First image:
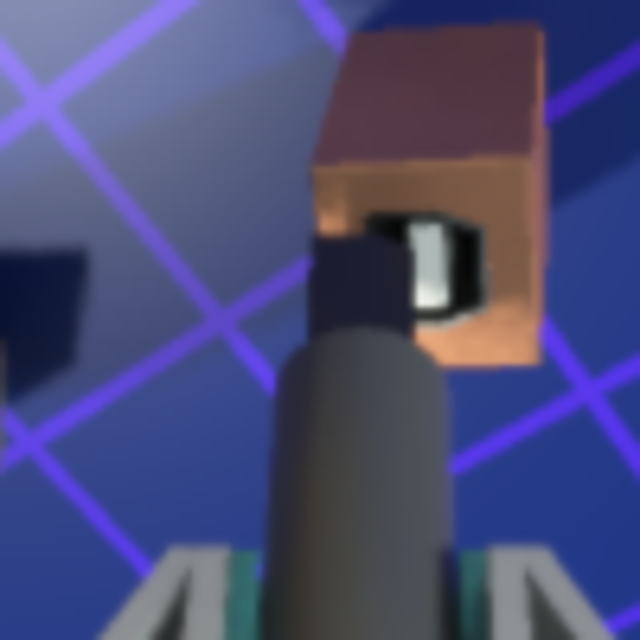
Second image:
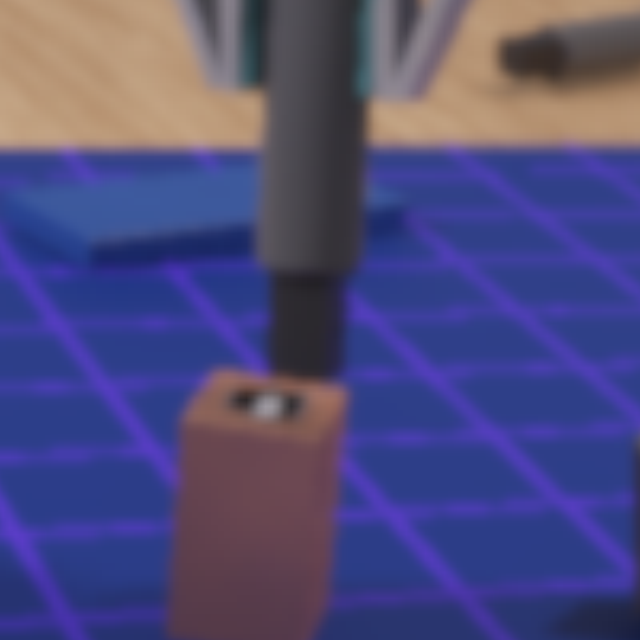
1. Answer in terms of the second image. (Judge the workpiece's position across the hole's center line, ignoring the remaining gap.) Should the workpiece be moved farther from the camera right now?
Yes

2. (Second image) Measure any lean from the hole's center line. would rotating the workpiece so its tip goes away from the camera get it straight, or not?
yes

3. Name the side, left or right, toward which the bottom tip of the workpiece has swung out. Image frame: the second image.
right

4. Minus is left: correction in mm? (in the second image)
-4 mm
